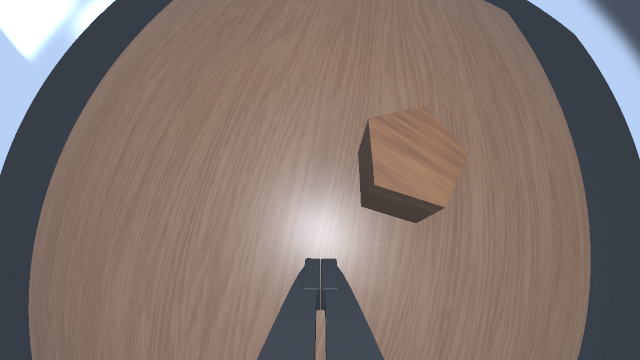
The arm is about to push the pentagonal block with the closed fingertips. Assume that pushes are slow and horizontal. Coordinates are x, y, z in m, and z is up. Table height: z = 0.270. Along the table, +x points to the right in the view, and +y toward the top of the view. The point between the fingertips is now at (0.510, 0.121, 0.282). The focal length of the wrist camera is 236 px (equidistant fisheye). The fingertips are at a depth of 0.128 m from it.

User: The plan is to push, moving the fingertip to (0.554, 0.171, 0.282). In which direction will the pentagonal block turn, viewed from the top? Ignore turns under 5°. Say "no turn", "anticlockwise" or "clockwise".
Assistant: no turn
